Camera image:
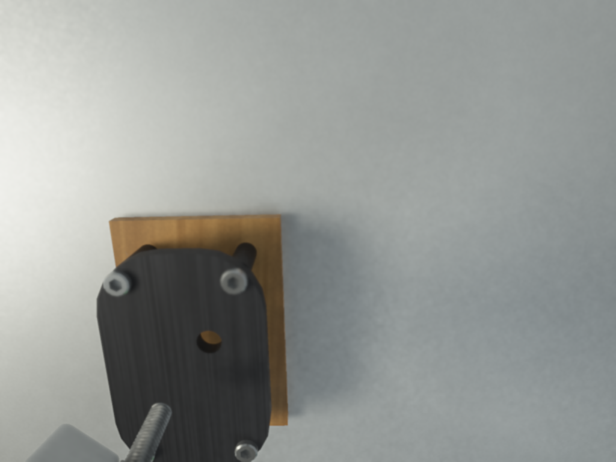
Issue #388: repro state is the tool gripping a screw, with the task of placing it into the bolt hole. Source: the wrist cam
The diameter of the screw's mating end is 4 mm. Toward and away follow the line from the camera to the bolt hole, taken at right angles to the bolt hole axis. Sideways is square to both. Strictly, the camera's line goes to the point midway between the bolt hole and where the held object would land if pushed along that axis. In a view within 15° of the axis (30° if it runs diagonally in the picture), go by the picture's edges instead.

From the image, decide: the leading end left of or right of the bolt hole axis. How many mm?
left, 2.9 mm
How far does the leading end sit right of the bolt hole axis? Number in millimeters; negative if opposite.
-2.9
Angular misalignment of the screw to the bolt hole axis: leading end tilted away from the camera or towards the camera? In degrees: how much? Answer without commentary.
towards, 0.3°
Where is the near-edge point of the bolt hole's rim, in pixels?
(213, 332)
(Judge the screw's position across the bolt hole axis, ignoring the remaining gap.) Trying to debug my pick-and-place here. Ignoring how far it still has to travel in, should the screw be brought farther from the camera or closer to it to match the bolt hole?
Closer
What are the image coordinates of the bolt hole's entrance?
(209, 342)
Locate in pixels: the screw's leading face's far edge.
(158, 418)
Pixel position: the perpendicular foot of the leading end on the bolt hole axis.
(197, 371)
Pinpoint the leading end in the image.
(161, 411)
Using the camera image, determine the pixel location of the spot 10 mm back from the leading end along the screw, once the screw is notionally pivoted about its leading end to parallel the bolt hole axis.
(141, 452)
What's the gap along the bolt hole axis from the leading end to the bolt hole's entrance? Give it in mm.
9.9 mm
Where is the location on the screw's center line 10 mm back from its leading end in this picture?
(141, 453)
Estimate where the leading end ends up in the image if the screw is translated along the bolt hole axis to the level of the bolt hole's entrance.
(177, 378)
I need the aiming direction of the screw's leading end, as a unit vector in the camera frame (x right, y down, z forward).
[-0.01, -0.29, 0.96]
